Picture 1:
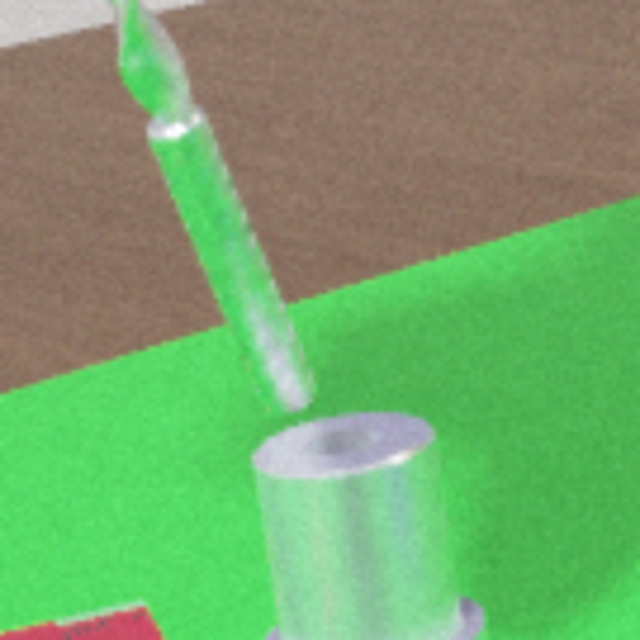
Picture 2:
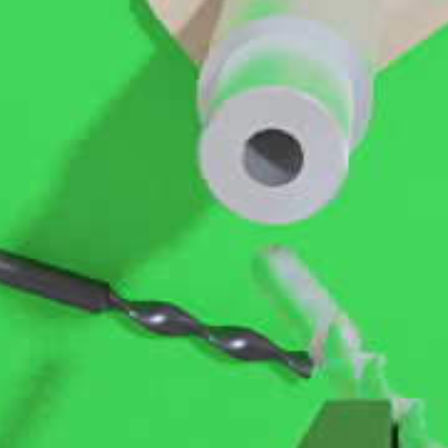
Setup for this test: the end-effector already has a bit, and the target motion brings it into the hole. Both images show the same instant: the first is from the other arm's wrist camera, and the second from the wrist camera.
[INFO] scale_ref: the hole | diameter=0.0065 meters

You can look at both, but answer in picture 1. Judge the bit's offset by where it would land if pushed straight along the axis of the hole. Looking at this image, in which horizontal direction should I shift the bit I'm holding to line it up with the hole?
To the right.
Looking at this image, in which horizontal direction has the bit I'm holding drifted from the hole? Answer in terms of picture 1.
To the left.
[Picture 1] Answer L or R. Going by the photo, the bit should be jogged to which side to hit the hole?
R
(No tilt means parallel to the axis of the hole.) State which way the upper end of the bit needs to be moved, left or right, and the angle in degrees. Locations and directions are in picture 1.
Right, 12 degrees
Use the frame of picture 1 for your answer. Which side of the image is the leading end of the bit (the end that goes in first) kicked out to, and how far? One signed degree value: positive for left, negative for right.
-12°
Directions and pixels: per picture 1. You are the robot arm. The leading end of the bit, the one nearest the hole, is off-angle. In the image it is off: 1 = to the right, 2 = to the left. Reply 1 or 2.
1
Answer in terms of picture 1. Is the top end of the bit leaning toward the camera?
Yes
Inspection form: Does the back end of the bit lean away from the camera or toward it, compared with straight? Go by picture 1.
The back end leans 15° toward the camera.
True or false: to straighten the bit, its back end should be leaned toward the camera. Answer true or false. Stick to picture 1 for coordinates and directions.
false
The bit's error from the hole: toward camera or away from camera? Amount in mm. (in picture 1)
Away from camera, 11.3 mm.
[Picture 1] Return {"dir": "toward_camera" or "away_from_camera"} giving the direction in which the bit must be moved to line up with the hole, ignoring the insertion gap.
{"dir": "toward_camera"}
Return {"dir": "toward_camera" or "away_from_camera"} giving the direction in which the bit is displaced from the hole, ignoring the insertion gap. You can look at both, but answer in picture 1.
{"dir": "away_from_camera"}
